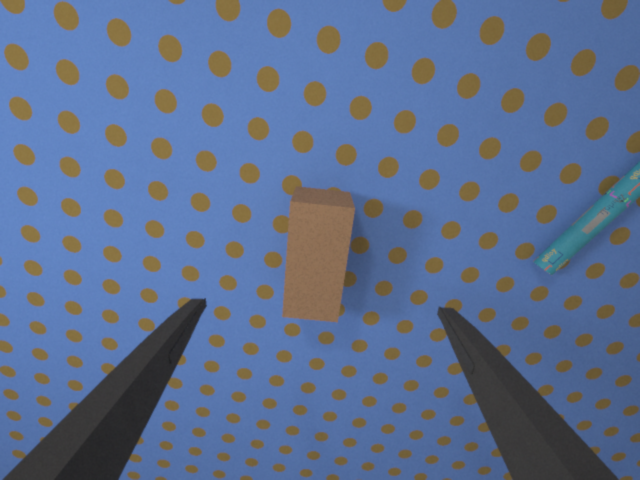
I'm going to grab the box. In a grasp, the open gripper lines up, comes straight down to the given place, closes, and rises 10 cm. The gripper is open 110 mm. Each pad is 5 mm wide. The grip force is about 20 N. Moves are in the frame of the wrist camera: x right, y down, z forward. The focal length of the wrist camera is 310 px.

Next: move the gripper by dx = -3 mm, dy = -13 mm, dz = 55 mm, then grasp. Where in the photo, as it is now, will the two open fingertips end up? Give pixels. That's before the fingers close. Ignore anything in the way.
[233, 265] and [401, 271]

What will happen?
The fingers miss it, and close on air.

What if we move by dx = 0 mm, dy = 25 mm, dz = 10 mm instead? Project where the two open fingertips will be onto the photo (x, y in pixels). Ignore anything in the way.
[213, 348] and [430, 355]

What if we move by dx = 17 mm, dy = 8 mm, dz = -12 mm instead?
[234, 326] and [486, 335]

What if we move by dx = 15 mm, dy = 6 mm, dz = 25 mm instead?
[250, 303] and [447, 310]

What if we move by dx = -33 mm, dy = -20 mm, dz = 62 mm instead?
[191, 254] and [354, 259]
